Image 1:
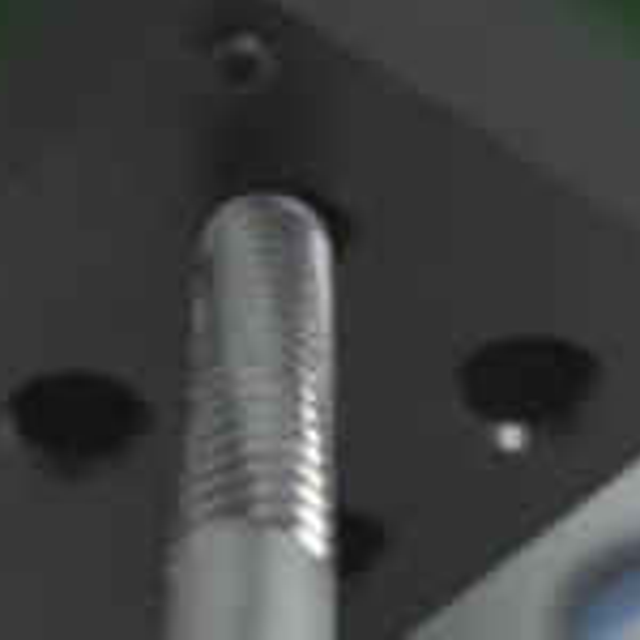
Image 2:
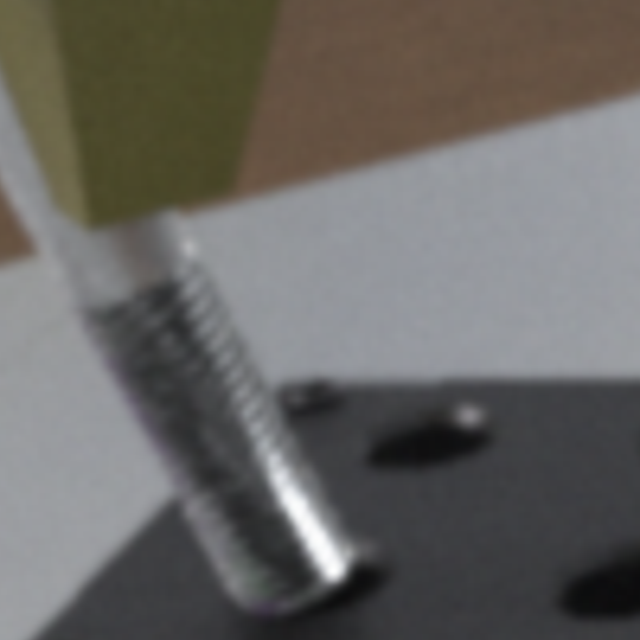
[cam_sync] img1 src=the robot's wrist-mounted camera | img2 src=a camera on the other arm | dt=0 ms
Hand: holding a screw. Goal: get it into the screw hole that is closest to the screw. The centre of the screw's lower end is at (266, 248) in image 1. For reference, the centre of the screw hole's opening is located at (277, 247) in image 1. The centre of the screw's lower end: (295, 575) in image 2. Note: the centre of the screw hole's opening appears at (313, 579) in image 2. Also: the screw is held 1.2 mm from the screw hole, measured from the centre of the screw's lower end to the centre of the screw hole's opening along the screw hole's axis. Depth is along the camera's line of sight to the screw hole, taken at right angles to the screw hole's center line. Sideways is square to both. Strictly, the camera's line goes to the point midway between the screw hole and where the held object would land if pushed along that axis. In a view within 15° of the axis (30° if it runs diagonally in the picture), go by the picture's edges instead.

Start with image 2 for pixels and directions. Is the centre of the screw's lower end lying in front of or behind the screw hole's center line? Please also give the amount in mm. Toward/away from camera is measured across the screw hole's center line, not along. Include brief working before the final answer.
Image 2: tip at (295, 575), screw hole at (313, 579)
Image 1: tip at (266, 248), screw hole at (277, 247)
Let g be the gap along the axis, d the offset away from image 2's camera, and s the offset to the right in image 2
s ≈ -1.2 mm
In image 2 it looks 0.6 mm out along the axis: 0.89 g + 0.45 d = 0.6
In image 1 it looks -0.8 mm across the axis (right is positive): 0.97 d - 0.23 s = -0.8
Solving: g = 1.2 mm, d = -1.1 mm
Answer: 1.1 mm in front
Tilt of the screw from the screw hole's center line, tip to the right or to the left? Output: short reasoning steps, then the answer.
Tip at (295, 575)
30 mm back along its center line: (133, 275)
If it were straight, that would be at (224, 235)
The difference has a component of 96.3 px to the left
At about 14.24 px/mm, that's 96.3 / 14.24 = 6.8 mm
Its back end leans asin(6.8 / 30) = 13° that way, so its tip points to the right
Answer: Right
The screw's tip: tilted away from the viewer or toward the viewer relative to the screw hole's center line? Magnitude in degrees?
6° away
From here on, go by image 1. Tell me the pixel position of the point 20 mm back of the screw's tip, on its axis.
(257, 454)
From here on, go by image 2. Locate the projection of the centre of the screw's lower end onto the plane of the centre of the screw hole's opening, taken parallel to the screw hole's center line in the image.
(298, 588)
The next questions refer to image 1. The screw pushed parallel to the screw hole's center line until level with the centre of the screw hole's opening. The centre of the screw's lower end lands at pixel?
(266, 234)
